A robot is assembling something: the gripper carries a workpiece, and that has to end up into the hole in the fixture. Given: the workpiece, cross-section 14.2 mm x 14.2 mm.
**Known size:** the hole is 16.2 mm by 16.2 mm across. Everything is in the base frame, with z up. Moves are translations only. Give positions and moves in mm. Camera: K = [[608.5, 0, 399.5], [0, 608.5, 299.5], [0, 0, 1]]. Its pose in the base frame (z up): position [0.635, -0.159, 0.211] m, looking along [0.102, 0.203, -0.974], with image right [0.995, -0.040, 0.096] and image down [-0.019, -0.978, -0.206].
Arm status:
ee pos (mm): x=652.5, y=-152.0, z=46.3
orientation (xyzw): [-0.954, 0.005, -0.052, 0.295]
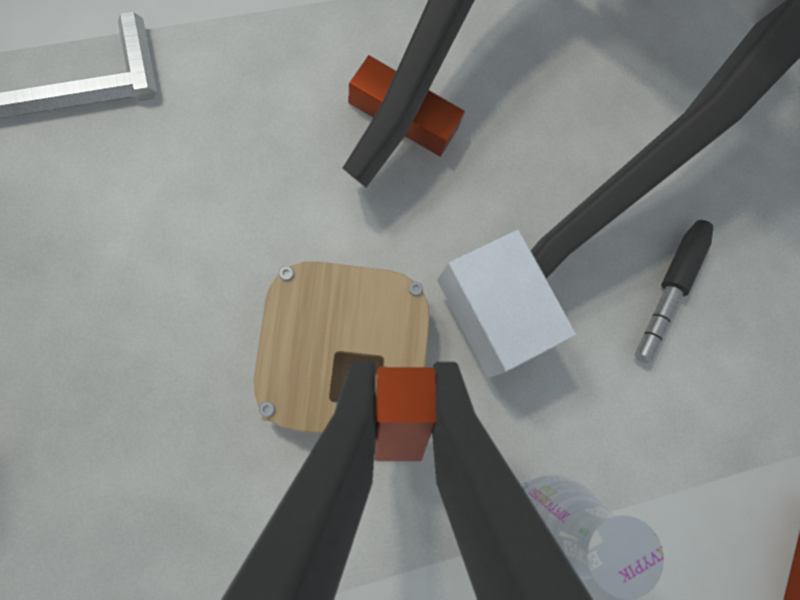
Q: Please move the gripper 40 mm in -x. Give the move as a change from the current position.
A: x=-40.0, y=0.0, z=0.0

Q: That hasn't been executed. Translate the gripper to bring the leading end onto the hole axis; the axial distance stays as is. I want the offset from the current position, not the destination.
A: x=-11.9, y=18.6, z=0.0
